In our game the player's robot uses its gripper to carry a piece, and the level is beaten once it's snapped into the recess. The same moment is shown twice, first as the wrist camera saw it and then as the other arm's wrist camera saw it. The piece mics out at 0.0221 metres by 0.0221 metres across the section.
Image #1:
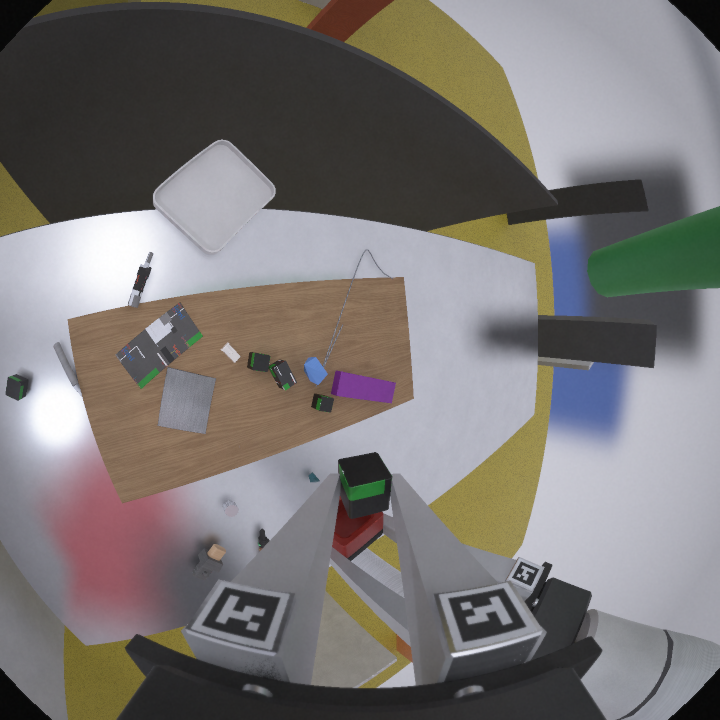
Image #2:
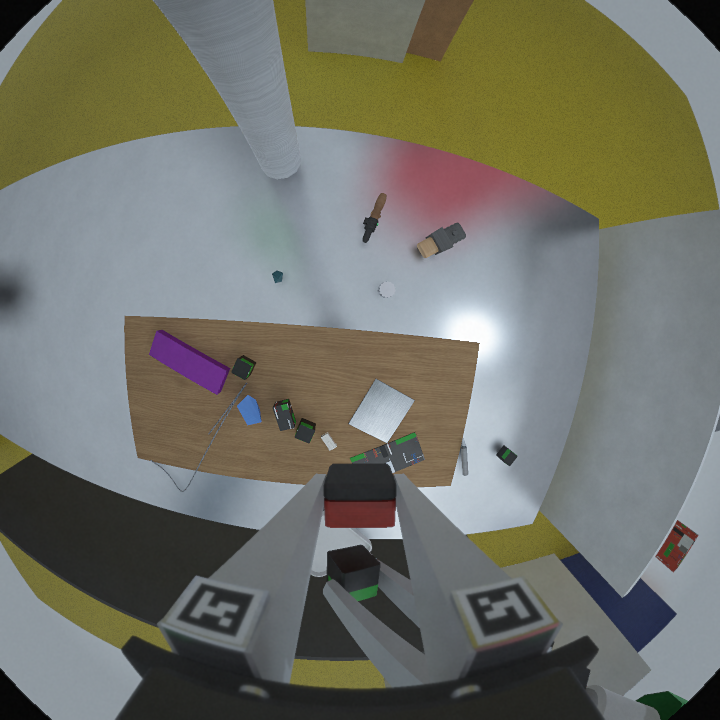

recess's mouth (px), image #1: (345, 514)
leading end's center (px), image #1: (363, 500)
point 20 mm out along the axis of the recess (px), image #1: (342, 494)
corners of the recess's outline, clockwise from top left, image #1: (316, 514), (345, 494), (373, 514), (344, 537)
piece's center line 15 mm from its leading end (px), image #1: (363, 481)
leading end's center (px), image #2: (353, 558)
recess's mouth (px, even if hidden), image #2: (359, 512)
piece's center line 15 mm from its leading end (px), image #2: (351, 578)
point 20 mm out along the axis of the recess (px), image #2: (359, 542)
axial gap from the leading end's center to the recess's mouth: 22.1 mm
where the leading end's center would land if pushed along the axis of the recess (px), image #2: (353, 524)
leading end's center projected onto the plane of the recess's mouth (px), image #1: (364, 522)
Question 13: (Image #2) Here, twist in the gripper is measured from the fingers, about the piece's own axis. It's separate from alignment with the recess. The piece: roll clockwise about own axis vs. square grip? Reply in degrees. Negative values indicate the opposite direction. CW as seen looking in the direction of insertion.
-19
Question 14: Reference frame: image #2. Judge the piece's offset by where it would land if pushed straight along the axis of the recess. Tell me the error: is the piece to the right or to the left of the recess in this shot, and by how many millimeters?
To the left, 3.6 millimeters
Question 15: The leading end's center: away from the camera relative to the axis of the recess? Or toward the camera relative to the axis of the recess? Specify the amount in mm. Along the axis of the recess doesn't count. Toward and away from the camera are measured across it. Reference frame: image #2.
12.9 mm toward
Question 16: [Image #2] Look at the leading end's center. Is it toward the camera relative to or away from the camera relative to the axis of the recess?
toward
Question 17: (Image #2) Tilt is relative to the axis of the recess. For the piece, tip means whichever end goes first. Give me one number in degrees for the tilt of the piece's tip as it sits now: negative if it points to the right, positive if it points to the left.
-4°
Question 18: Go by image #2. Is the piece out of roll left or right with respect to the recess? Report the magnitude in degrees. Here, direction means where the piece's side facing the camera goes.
27 deg right
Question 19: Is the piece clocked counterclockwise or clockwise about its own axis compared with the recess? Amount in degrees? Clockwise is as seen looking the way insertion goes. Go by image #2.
27 deg clockwise
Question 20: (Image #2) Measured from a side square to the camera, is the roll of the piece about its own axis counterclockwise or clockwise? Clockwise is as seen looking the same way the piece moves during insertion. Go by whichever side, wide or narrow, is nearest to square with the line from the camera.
clockwise
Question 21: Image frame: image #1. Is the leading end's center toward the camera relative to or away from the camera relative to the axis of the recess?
toward
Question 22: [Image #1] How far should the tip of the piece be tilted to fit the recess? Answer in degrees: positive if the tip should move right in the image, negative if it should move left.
+3°
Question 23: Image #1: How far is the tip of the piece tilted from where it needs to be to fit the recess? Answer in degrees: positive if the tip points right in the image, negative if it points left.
-3°
